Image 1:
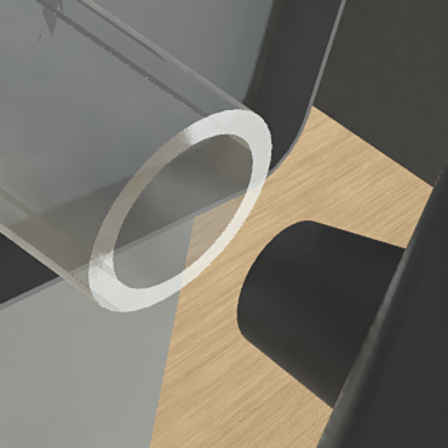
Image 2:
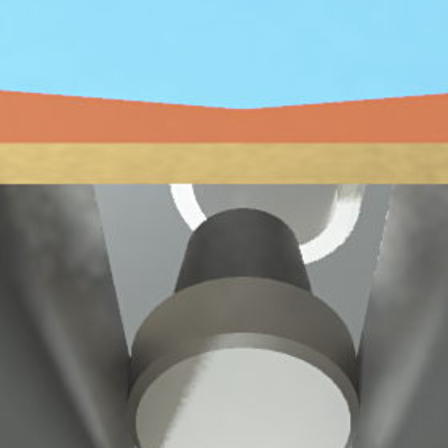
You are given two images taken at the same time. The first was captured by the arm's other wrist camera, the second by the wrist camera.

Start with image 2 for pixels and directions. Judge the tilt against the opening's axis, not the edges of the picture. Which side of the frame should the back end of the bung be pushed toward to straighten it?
Left

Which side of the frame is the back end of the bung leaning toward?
Right
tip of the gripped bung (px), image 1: (285, 282)
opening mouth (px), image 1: (186, 212)
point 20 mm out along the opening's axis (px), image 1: (353, 330)
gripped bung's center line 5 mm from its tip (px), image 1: (328, 304)
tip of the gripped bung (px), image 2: (243, 253)
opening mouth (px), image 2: (264, 190)
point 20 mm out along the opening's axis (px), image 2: (227, 299)
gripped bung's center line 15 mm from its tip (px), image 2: (243, 345)
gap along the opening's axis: 12.0 mm
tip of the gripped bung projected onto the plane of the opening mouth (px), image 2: (264, 190)
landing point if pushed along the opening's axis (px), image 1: (186, 212)

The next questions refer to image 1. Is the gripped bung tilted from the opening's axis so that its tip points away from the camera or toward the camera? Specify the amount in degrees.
10° away

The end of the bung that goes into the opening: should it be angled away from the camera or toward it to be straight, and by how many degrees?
Toward the camera, 10°
